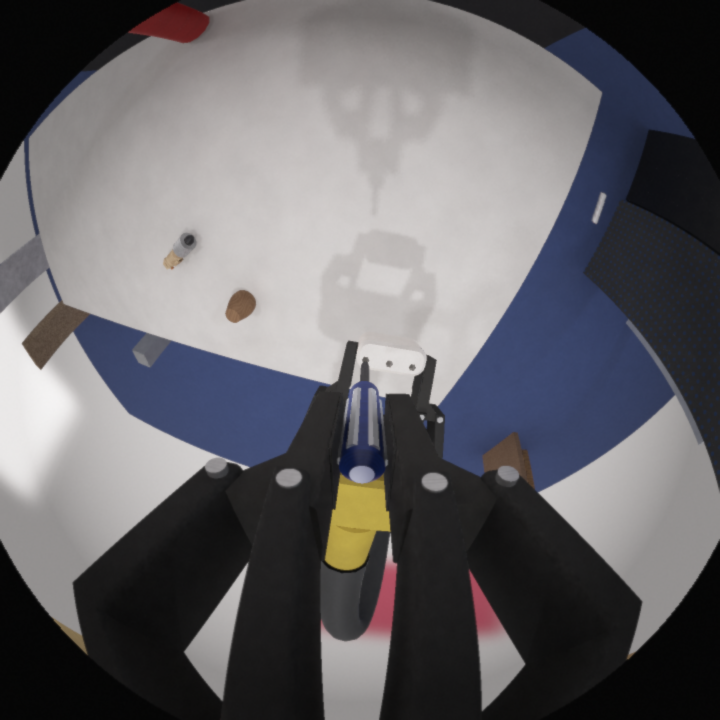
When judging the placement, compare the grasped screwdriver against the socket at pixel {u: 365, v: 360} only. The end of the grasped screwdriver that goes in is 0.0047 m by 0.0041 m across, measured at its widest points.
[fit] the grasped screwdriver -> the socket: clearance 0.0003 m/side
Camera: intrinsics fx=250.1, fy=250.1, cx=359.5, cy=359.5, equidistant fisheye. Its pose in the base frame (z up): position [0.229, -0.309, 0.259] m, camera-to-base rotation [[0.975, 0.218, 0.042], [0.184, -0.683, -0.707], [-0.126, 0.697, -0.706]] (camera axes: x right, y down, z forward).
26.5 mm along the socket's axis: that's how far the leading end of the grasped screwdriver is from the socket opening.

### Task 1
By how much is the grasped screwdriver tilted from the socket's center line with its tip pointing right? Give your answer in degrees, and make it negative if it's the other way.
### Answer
0
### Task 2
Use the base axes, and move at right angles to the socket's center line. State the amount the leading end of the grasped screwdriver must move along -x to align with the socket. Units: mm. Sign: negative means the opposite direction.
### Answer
-1.4
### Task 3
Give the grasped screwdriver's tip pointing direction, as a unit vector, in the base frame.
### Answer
[0.00, -0.46, -0.89]
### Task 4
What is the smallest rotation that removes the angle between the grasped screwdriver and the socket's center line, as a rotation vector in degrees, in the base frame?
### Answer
[0, 0, 0]
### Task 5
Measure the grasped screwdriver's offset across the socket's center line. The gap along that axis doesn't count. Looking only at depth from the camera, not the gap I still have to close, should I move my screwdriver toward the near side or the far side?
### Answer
Toward the far side.
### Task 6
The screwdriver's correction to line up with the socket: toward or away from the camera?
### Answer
Away
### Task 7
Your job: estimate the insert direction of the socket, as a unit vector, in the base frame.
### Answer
[0.00, -0.46, -0.89]
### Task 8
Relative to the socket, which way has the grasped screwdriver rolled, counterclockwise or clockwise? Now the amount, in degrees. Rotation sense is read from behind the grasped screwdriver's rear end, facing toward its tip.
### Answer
Can't tell exactly from this view: probably between 21° clockwise and 14° counterclockwise. A closer look or another angle would help.
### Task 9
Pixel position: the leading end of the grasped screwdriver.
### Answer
(365, 365)
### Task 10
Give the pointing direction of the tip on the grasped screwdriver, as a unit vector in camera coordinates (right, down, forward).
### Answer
[0.03, -0.31, 0.95]
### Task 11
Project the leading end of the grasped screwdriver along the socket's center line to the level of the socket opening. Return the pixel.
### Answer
(365, 352)
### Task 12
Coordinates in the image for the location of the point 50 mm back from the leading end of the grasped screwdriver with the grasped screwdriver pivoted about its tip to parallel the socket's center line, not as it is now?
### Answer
(363, 408)
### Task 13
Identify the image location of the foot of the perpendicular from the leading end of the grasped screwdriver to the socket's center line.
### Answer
(365, 374)
